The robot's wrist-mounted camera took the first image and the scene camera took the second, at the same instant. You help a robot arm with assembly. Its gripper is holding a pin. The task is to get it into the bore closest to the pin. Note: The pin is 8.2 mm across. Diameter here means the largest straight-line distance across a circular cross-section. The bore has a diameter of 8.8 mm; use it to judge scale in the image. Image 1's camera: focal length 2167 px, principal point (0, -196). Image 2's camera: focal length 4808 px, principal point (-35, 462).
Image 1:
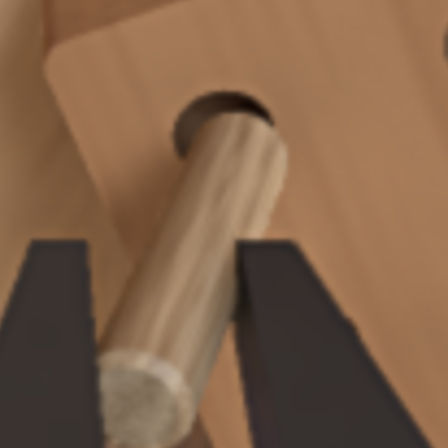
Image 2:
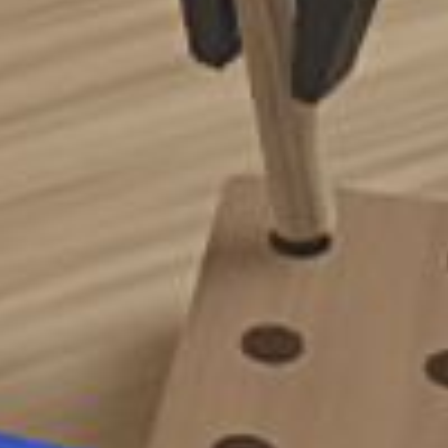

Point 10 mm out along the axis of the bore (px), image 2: (304, 178)
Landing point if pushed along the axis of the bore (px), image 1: (238, 138)
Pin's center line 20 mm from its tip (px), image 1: (191, 270)
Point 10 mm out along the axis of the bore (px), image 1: (236, 200)
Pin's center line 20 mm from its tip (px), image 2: (282, 94)
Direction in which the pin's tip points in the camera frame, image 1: [0.29, -0.31, 0.90]

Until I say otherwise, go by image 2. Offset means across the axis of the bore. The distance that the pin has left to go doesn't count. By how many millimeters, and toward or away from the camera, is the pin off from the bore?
1.0 mm toward the camera.

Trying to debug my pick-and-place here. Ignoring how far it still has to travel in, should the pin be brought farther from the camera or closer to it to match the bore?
Farther
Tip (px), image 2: (307, 232)
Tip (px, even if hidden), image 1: (241, 151)
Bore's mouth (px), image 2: (299, 240)
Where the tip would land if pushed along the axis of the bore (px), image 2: (306, 244)
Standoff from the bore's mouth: 2.1 mm

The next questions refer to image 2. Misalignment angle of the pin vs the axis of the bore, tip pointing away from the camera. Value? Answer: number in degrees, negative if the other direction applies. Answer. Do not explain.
-13
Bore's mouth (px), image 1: (223, 134)

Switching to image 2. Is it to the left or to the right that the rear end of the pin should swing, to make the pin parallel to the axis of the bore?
Right

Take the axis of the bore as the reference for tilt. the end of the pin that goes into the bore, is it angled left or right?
right

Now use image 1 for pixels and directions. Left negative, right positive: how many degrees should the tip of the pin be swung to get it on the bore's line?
-16°

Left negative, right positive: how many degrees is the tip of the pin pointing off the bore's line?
16°
